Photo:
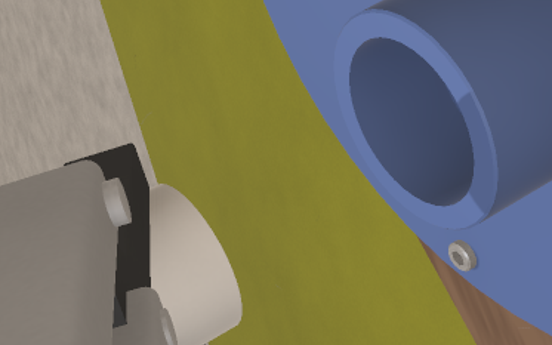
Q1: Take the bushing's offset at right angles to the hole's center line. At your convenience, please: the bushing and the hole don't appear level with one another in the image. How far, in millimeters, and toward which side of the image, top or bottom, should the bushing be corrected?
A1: Toward the top, 2.0 mm
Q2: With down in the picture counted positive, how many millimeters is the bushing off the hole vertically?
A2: 2.0 mm
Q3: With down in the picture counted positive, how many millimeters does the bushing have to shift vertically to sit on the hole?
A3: -2.0 mm
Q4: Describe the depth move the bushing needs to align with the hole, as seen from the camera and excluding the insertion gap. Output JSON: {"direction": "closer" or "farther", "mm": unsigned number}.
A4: {"direction": "closer", "mm": 0.9}
